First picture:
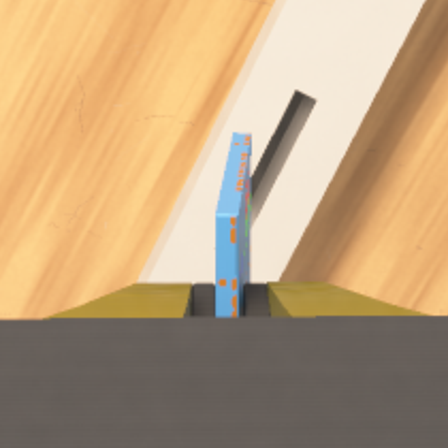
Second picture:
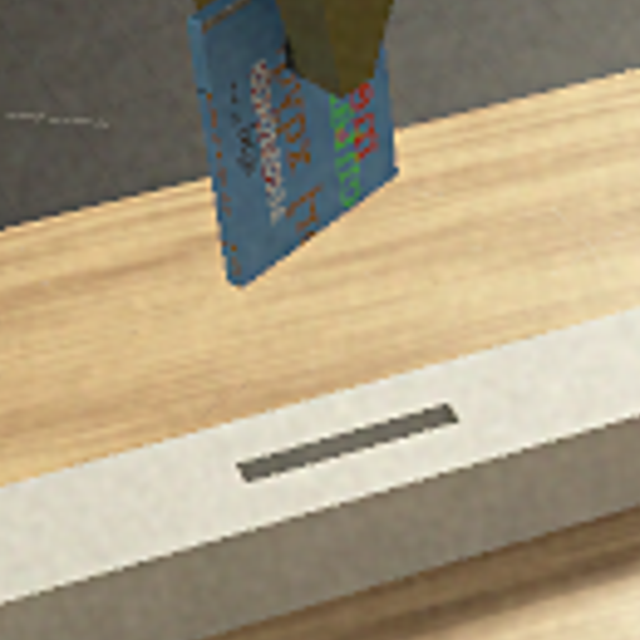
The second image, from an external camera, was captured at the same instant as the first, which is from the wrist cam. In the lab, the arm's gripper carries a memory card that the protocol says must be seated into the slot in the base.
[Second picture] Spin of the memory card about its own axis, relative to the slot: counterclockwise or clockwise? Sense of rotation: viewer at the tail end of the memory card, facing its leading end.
counterclockwise
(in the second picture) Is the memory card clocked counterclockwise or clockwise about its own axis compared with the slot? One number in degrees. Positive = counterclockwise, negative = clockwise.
+26
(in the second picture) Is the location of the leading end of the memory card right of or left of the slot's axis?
left
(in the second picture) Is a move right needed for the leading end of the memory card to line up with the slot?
yes
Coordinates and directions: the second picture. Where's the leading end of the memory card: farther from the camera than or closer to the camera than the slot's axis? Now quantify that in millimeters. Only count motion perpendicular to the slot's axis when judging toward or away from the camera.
farther, 2.9 mm
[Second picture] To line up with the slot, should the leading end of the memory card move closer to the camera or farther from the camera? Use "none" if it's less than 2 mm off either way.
closer
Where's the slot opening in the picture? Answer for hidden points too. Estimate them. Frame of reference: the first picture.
(265, 175)
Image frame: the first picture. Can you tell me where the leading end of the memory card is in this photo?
(242, 232)
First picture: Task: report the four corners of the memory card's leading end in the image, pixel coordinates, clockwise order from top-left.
(232, 132), (251, 132), (250, 328), (233, 328)
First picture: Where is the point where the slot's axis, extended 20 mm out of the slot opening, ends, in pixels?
(272, 215)
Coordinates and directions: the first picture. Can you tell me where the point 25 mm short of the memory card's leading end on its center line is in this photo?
(231, 311)
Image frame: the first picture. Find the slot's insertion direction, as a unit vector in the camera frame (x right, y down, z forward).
[-0.02, -0.27, 0.96]
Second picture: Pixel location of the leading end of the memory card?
(314, 228)
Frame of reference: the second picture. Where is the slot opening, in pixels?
(349, 442)
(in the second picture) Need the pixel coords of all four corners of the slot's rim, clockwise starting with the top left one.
(235, 463), (448, 402), (460, 421), (246, 483)
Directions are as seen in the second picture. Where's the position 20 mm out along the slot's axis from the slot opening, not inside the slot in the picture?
(343, 304)
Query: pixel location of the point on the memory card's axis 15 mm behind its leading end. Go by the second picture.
(299, 110)
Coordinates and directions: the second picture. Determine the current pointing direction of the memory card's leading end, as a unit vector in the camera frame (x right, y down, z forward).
[0.02, 0.70, 0.71]
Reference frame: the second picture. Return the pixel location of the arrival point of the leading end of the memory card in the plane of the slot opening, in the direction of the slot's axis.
(324, 425)
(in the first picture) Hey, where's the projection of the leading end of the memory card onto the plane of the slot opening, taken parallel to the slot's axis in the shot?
(237, 174)
